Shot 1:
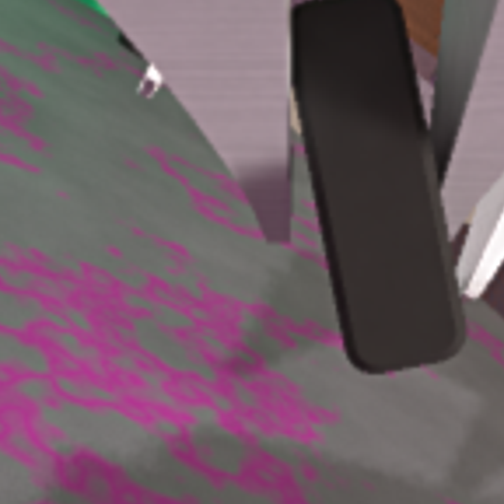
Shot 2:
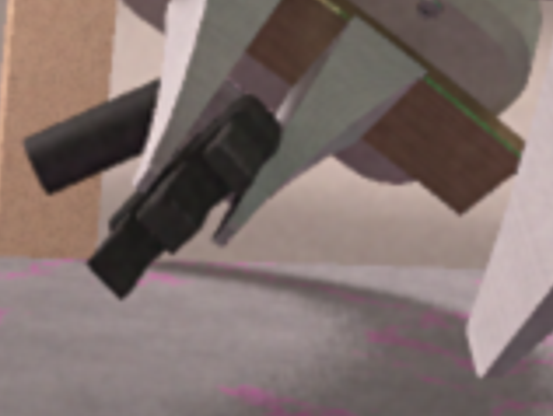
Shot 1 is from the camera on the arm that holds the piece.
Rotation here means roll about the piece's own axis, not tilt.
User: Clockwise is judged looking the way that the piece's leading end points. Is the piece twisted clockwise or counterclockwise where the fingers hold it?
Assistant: counterclockwise

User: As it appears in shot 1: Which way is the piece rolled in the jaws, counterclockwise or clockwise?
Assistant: counterclockwise
